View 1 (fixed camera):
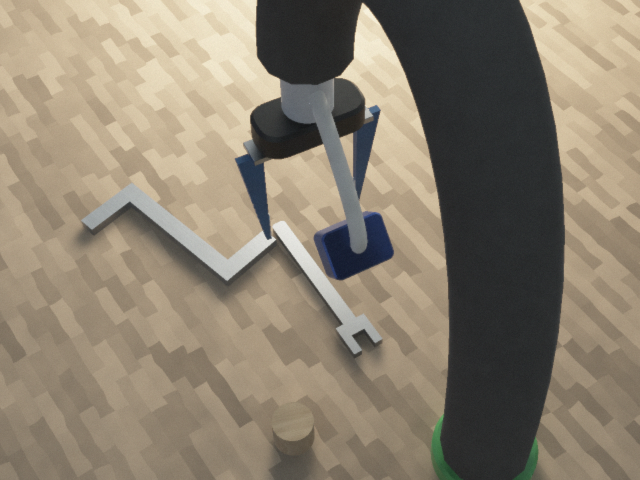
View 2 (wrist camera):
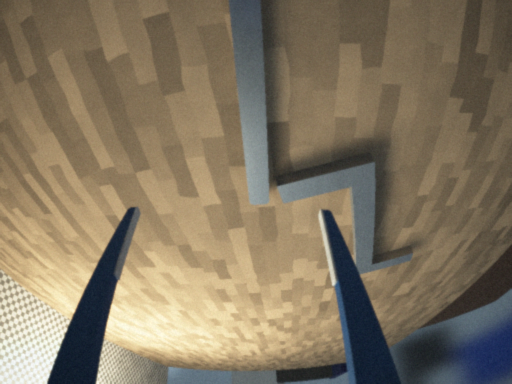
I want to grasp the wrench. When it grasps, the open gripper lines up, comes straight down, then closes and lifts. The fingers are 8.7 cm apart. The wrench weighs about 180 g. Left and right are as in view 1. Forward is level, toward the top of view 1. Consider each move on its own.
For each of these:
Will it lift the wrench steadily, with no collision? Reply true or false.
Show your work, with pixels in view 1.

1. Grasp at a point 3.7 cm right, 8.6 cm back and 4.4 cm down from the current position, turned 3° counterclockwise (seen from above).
Open fingertips: [311, 341] and [391, 301]
Their height above the table: 1.2 cm
Way in: clear.
Between the pads: nothing. They close 0.3 cm short of it.
Answer: false

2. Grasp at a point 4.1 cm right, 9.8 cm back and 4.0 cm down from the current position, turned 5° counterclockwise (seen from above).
Open fingertips: [316, 352] and [396, 309]
Their height above the table: 1.6 cm
Way in: clear.
Between the pads: nothing. They close 0.8 cm short of it.
Answer: false

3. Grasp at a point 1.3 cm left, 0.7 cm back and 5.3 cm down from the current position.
Open fingertips: [260, 275] and [339, 242]
Their height above the table: 0.3 cm
Way in: clear.
The fingers overlap it by 0.5 cm from their tips.
Width at the pads: 1.3 cm
Once gripped, the pads press on it about 5° from head-on.
Weight: about 180 g
Center of mass: [325, 289], 4.5 cm horizontally from the middle of where it's gripped
The pads can hold that.
Answer: true

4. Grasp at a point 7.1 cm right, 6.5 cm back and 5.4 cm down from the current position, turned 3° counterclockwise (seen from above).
Open fingertips: [348, 327] and [426, 288]
Their height above the table: 0.2 cm
Way in: a finger hits the wrench at [349, 325].
Answer: false

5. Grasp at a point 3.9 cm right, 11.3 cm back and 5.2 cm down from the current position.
Open fingertips: [312, 369] and [396, 331]
Their height above the table: 0.4 cm
Way in: clear.
The fingers overlap it by 0.4 cm from their tips.
Width at the pads: 3.0 cm
Once gripped, the pads press on it head-on.
Weight: about 180 g
Center of mass: [325, 289], 7.3 cm horizontally from the middle of where it's gripped
The pads can hold that.
Answer: true
